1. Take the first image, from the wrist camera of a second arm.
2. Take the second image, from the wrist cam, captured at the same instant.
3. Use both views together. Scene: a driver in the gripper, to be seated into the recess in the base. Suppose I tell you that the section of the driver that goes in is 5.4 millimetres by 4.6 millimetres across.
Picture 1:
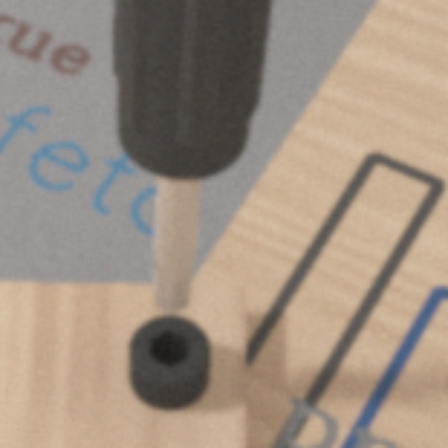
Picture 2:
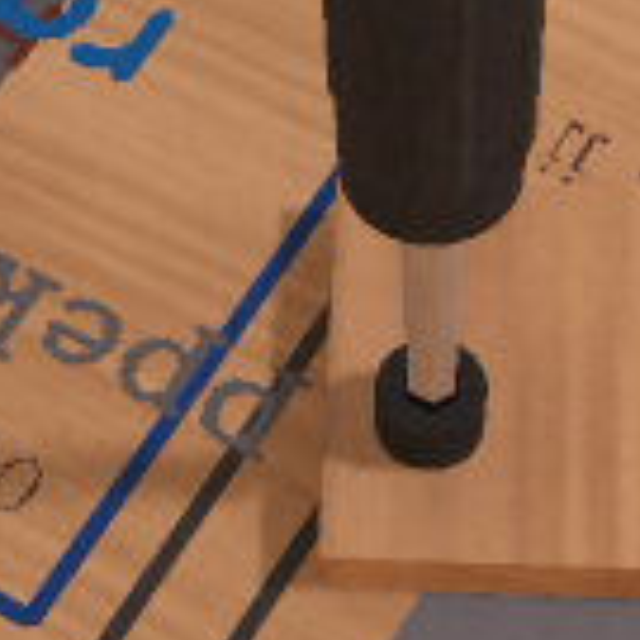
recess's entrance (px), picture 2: (431, 384)
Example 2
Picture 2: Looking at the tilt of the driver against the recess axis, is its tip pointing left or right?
right
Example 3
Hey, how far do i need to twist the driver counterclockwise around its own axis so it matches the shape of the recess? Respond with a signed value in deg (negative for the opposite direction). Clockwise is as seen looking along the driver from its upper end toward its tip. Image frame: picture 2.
-1
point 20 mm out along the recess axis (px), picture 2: (437, 270)
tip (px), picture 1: (171, 299)
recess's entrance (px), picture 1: (169, 347)
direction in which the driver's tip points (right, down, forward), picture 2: [0.00, 0.37, 0.93]
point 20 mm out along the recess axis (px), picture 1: (171, 260)
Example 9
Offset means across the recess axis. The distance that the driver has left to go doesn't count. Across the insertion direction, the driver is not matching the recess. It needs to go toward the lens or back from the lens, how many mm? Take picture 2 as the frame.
Back from the lens, 3 mm.
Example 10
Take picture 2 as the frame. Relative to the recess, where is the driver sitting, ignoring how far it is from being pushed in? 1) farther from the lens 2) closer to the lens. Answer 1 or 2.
2
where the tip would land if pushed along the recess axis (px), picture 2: (429, 414)
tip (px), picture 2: (431, 380)
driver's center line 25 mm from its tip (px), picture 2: (431, 230)
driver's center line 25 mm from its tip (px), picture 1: (179, 179)
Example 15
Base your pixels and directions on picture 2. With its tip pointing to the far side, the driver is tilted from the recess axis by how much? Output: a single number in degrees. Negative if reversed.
1
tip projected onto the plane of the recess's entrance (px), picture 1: (171, 326)
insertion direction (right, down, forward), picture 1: [0.00, 0.47, 0.88]
